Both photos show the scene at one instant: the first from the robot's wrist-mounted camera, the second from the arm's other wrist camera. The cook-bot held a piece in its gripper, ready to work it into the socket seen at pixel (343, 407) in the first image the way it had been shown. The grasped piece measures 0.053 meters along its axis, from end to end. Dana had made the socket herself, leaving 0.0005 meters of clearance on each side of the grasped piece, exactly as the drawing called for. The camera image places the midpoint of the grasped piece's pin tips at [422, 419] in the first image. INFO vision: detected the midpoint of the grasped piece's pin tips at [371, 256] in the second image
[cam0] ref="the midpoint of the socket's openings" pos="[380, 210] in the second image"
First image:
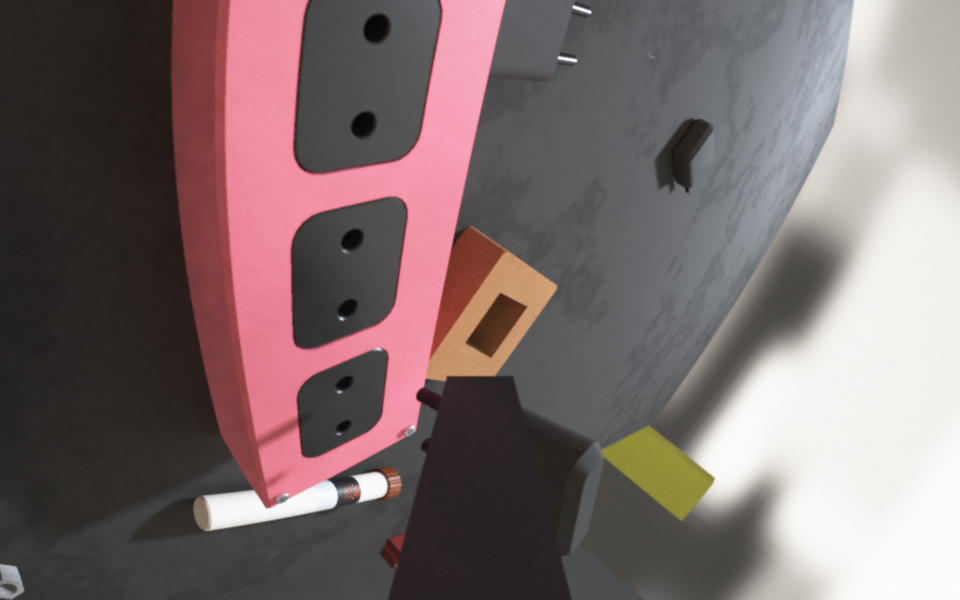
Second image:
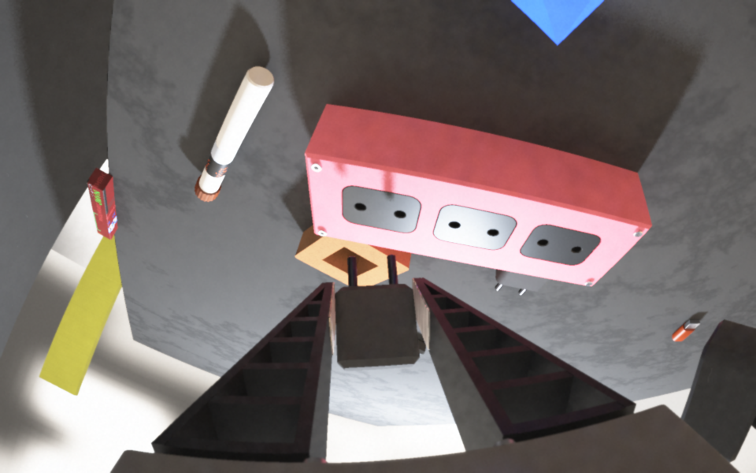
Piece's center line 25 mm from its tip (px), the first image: [491, 459]
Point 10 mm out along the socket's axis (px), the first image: [363, 430]
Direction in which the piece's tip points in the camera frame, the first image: [-0.78, -0.29, 0.56]
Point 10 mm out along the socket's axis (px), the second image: [376, 227]
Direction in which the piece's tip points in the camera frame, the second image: [-0.07, -0.89, 0.46]
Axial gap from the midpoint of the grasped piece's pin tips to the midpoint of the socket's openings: 16 mm
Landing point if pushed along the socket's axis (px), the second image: [377, 230]
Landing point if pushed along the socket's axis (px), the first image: [389, 385]
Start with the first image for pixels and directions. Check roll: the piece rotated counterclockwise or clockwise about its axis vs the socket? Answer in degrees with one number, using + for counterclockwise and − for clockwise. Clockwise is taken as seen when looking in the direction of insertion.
1.3
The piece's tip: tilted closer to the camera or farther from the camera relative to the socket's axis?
Farther
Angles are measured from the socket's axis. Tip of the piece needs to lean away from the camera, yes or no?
No
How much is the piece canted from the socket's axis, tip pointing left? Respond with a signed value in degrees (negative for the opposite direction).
12.0
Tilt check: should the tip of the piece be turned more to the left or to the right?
right
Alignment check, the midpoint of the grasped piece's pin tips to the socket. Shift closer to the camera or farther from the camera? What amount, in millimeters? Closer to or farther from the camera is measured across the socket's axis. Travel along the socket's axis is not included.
8 mm closer
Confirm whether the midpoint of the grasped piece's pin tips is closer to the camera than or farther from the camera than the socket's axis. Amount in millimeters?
8 mm farther
